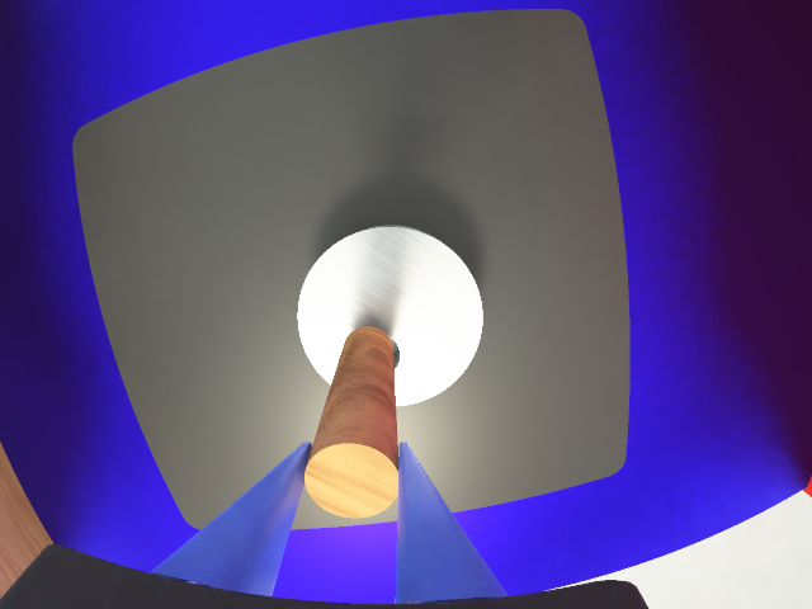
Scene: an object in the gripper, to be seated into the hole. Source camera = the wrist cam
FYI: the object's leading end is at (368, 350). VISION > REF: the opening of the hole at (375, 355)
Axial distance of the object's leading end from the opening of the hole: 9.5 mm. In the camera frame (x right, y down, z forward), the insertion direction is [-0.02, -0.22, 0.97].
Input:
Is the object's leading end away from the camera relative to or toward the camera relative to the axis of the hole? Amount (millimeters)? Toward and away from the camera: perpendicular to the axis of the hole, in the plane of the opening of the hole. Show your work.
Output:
Tip at (368, 350), hole at (375, 355)
Gap along the axis ≈ 9.5 mm
Pushed straight in, it lands at (369, 345)
Its miss has a component of 8.4 px toward the camera
Scale that way ≈ 1.68 px/mm
Offset = 8.4 / 1.68 = 5.0 mm
Final answer: toward, 5.0 mm
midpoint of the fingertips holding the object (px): (355, 449)
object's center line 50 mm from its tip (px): (363, 388)
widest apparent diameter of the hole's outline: 48 px
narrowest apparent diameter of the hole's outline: 45 px
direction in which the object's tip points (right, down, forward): [-0.06, -0.23, 0.97]
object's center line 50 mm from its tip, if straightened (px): (358, 388)
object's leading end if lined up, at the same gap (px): (374, 361)
